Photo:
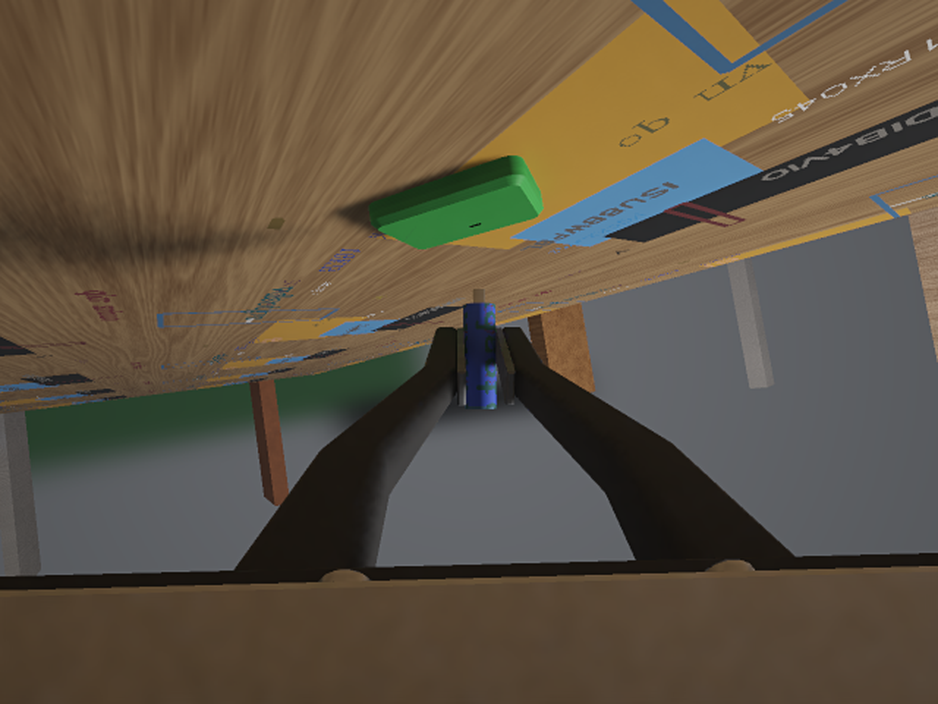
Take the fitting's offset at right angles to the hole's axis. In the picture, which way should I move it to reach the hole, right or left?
right

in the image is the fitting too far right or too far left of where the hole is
too far left

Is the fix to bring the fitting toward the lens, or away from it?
Away from the lens, 3.2 mm.

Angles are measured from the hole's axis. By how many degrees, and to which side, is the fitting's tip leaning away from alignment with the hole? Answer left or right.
8 degrees, right
